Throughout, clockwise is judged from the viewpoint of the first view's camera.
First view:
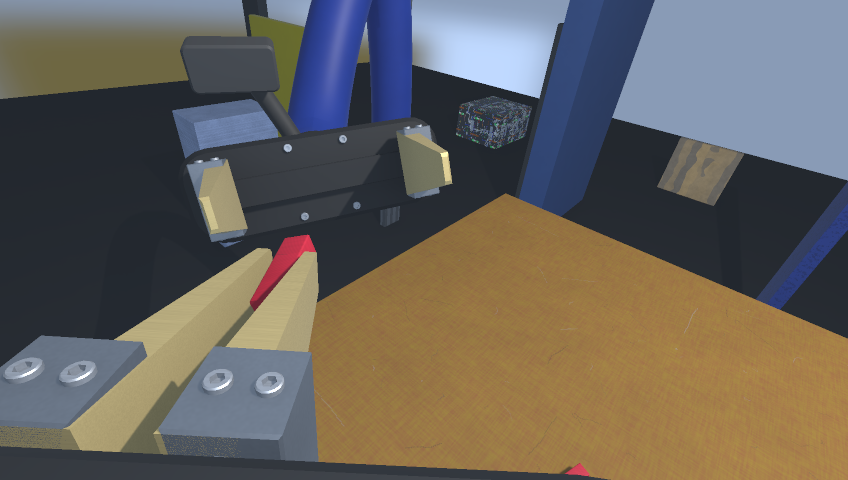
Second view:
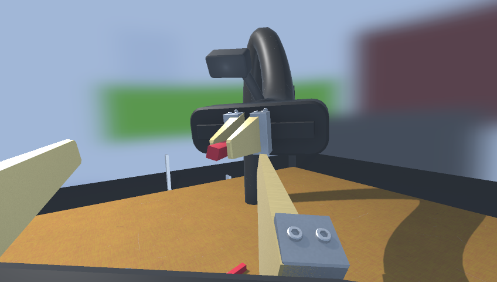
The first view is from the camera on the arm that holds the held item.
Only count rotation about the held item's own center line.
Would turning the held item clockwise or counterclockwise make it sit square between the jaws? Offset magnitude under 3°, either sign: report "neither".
Clockwise
